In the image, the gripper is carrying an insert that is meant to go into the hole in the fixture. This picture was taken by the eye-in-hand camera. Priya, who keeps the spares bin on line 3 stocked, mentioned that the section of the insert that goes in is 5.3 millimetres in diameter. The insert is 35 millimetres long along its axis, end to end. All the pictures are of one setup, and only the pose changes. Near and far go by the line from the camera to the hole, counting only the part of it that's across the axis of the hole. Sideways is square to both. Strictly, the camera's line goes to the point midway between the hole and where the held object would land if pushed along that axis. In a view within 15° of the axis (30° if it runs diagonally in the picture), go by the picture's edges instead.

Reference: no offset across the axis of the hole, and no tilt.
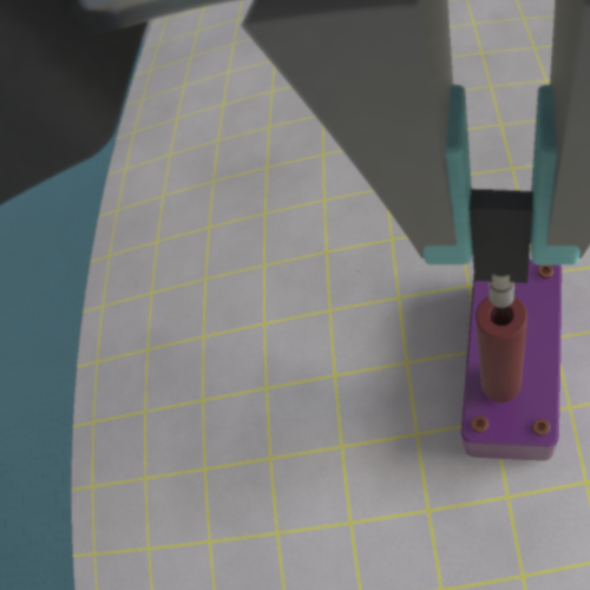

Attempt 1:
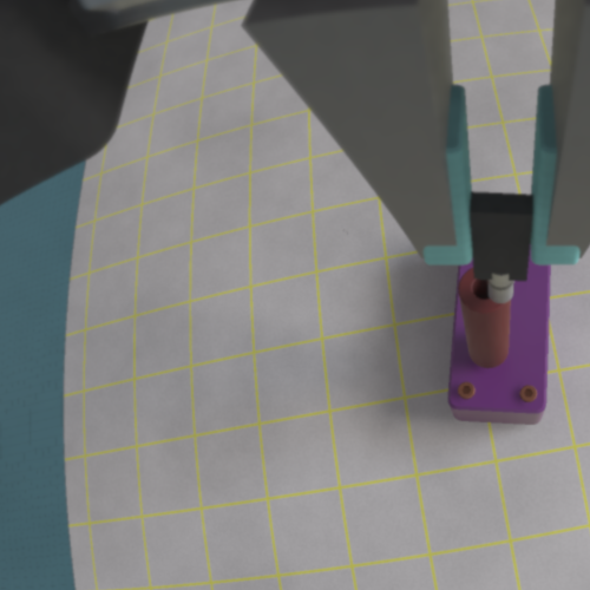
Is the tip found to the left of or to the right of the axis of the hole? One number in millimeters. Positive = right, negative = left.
+3.5
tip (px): (500, 292)
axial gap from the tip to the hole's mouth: 3.1 mm

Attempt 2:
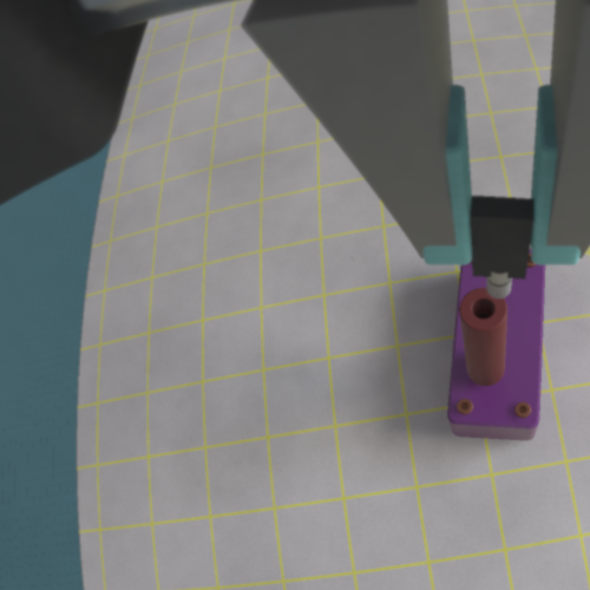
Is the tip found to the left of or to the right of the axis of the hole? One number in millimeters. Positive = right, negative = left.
+3.6
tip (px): (498, 287)
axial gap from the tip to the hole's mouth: 16.7 mm

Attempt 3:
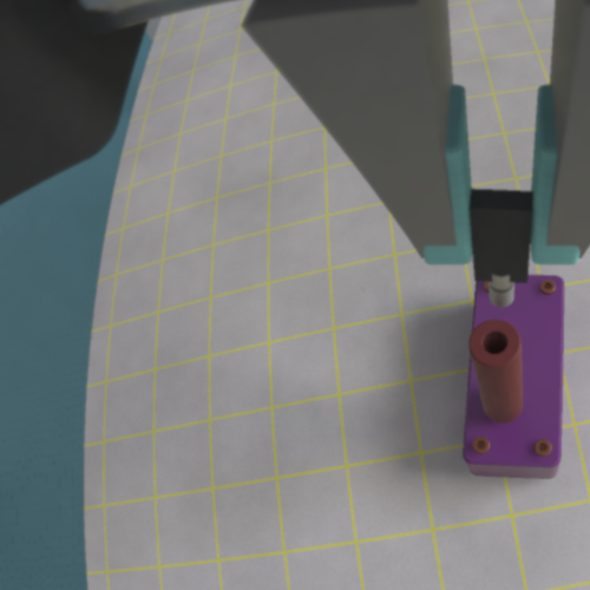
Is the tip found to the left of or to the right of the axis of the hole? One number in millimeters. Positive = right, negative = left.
+2.6
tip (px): (501, 297)
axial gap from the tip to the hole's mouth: 9.1 mm

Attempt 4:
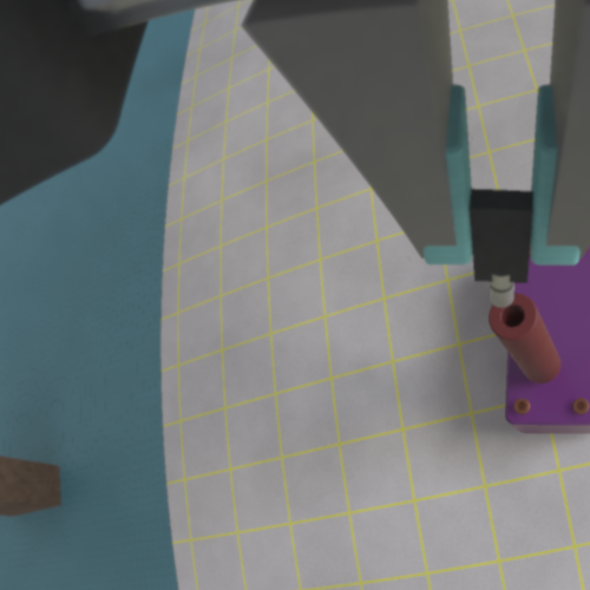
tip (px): (501, 297)
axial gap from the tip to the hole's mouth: 12.5 mm

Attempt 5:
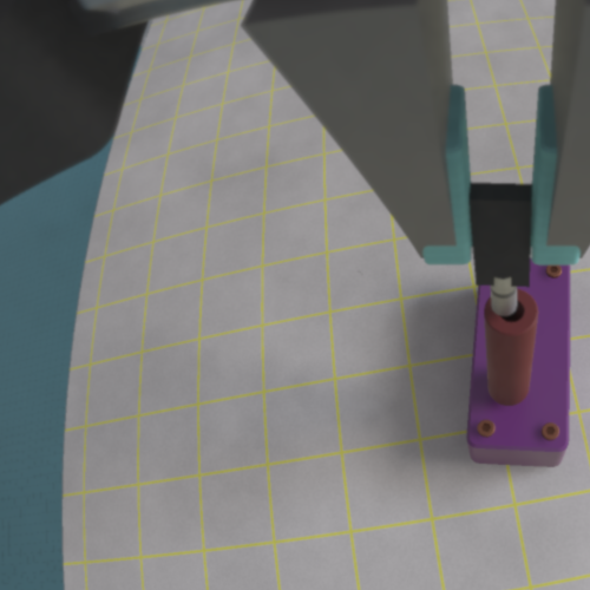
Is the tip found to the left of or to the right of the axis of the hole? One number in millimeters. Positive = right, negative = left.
-1.5
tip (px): (504, 306)
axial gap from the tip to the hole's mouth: 2.3 mm

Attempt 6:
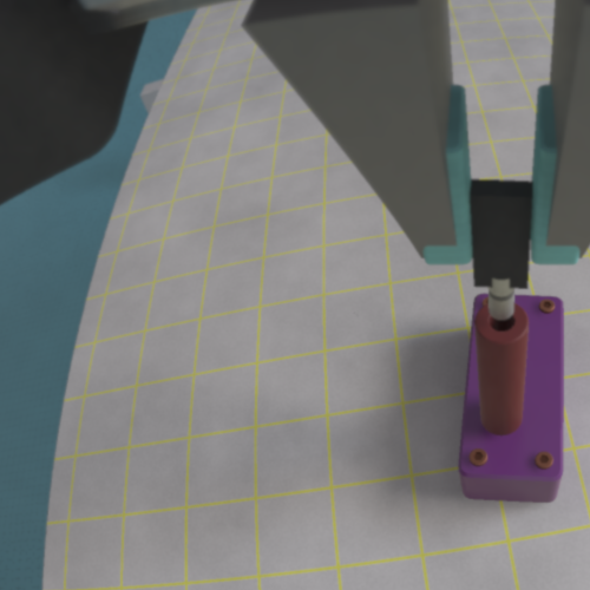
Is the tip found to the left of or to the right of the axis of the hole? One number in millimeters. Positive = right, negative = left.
-0.1
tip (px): (501, 310)
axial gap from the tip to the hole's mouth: 3.9 mm

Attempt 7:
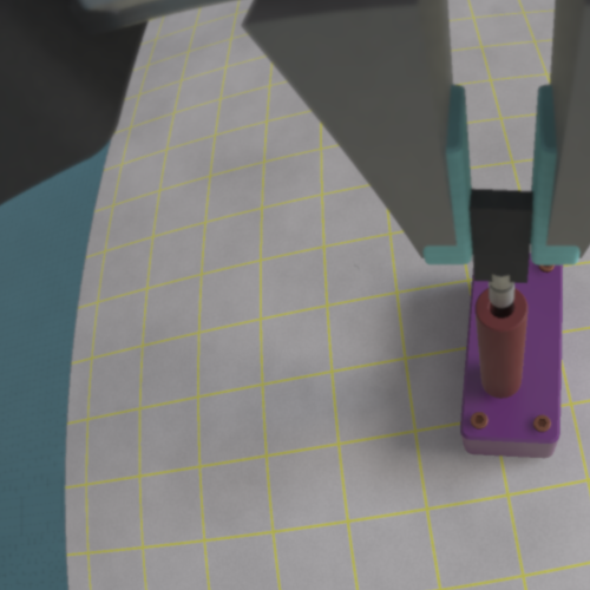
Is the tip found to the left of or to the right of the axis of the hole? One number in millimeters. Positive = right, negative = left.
0.0
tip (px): (501, 297)
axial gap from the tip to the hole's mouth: 4.7 mm
